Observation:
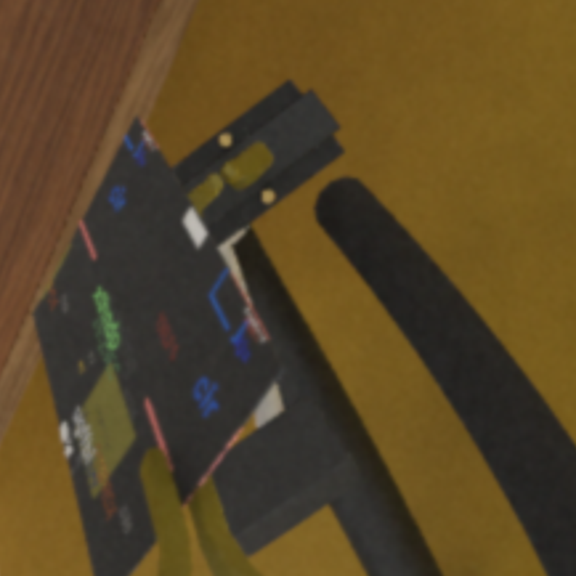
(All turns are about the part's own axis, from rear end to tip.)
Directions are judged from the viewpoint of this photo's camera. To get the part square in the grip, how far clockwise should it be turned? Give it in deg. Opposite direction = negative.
-19
